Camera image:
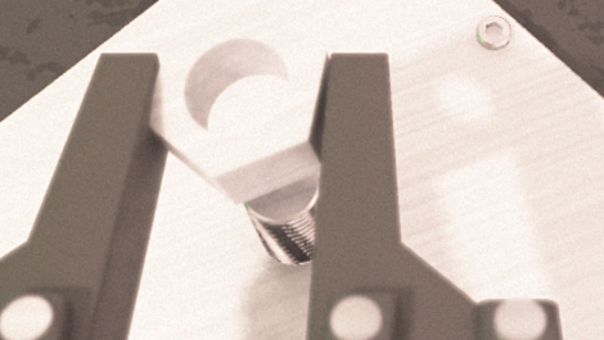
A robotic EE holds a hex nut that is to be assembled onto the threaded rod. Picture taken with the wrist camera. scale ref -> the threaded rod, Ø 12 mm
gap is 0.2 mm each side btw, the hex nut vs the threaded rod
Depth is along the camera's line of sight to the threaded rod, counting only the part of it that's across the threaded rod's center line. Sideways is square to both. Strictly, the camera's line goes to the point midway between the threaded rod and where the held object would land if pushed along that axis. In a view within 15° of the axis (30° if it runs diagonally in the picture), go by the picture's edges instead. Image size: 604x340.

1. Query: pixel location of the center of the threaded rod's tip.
[279, 182]
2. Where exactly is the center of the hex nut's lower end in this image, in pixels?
[257, 120]
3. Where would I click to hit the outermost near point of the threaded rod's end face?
[293, 218]
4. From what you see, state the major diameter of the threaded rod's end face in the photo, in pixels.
83 px
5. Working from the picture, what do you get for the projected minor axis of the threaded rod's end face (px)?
76 px
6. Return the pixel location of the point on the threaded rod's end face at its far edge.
[266, 147]
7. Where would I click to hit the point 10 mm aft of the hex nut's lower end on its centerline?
[236, 86]
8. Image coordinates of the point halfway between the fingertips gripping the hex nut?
[250, 89]
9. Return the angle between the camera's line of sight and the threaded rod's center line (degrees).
21°
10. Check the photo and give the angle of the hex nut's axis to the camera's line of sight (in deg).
27°
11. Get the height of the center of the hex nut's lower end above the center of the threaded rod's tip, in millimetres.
23.1 mm
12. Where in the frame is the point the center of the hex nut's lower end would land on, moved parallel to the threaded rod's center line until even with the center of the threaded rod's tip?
[279, 182]
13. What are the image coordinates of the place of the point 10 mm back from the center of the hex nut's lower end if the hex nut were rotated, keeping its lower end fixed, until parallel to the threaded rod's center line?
[245, 87]
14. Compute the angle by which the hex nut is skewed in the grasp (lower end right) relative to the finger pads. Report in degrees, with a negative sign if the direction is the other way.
6
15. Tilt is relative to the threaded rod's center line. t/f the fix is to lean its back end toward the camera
true
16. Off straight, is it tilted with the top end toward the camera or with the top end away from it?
Top away
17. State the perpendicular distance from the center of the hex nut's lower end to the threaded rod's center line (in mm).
0.0 mm
